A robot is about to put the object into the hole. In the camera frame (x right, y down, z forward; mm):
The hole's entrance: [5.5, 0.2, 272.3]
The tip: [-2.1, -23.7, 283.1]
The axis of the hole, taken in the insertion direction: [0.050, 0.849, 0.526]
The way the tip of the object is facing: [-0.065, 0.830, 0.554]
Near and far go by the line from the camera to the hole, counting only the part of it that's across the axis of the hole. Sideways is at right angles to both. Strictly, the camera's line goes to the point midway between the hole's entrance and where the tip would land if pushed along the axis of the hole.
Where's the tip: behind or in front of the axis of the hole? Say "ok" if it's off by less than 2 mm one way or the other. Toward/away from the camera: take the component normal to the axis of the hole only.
behind
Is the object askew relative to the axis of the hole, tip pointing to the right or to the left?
left
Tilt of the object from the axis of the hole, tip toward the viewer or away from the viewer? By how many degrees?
2.1° away
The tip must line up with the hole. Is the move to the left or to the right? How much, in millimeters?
6.4 mm right
